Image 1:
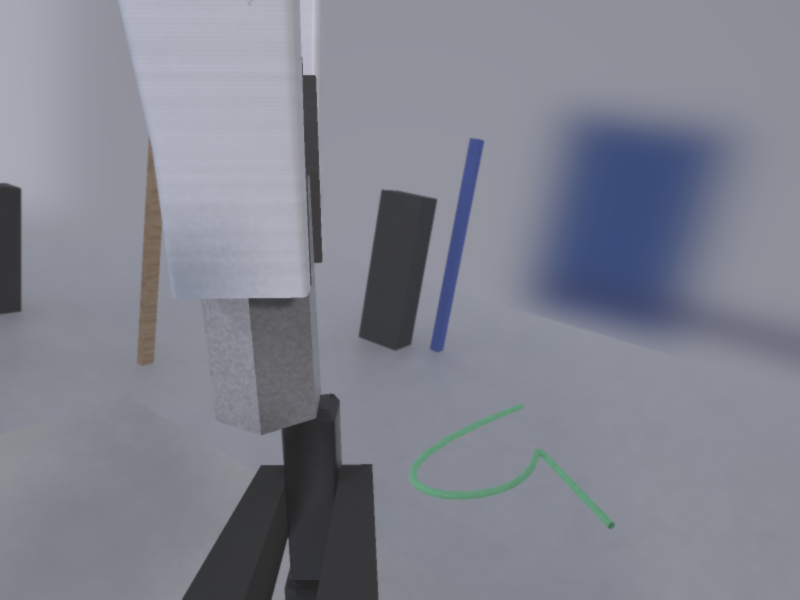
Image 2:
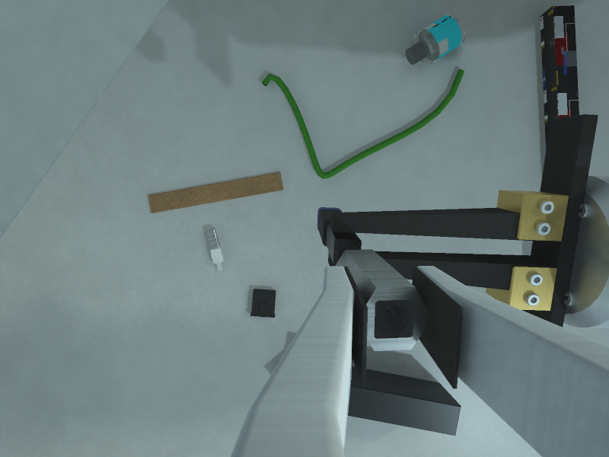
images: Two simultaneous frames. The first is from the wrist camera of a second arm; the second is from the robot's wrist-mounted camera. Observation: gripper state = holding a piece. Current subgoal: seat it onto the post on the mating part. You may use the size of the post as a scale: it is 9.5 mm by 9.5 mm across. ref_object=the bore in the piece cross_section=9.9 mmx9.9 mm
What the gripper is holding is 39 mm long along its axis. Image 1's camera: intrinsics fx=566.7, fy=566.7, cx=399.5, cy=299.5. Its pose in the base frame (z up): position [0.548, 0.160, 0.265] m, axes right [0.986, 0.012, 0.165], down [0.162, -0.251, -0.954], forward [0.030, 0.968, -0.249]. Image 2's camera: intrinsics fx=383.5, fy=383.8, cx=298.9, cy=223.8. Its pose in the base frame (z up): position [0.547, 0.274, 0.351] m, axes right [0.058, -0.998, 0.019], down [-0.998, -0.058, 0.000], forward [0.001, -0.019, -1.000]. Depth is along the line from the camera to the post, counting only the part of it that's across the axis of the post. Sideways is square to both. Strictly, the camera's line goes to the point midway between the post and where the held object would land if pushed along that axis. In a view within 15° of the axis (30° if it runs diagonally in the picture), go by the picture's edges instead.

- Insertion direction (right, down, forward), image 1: [0.01, 0.97, 0.25]
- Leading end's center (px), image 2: (357, 272)
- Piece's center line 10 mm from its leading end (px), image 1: (266, 353)
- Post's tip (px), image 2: (347, 253)
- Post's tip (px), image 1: (310, 401)
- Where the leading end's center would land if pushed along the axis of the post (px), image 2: (357, 272)
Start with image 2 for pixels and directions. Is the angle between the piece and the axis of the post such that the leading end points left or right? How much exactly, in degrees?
4° left
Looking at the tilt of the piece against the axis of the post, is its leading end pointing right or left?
Left
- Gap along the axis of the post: 0.8 mm
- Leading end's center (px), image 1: (271, 406)
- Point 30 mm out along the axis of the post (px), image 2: (362, 281)
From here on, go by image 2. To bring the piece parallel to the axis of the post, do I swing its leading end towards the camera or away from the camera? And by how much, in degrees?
2° away
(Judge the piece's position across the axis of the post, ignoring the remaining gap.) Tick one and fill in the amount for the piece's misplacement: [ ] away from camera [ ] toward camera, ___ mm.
Away from camera, 7.4 mm
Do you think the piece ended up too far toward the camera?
No
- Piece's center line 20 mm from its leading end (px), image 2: (373, 292)
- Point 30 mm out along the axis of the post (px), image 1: (302, 235)
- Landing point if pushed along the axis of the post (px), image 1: (271, 410)
